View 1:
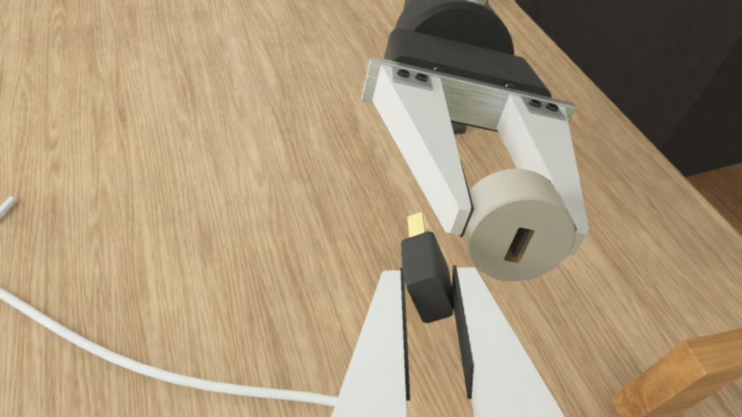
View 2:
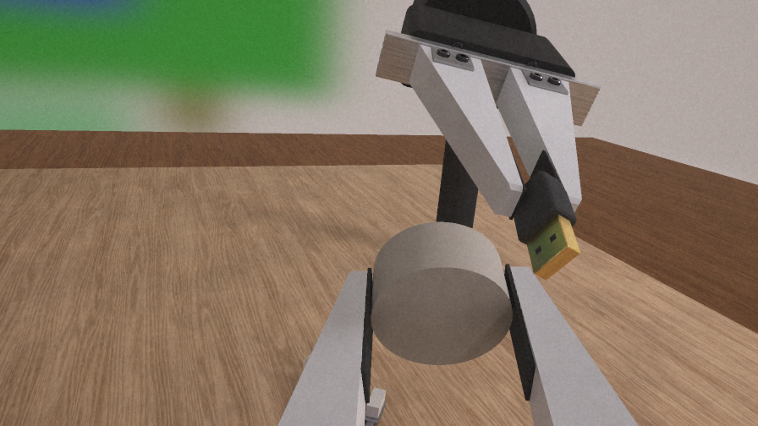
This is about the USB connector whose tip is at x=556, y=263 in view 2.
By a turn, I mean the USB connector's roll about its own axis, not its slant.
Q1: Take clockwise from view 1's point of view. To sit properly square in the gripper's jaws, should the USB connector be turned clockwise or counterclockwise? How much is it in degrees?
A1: Clockwise, 19 degrees
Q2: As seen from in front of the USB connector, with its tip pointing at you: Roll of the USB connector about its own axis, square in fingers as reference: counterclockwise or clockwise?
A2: Clockwise
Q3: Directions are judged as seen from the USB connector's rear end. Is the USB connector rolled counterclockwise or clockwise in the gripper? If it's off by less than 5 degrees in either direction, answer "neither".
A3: Counterclockwise
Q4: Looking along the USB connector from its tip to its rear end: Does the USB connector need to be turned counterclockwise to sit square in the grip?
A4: Yes
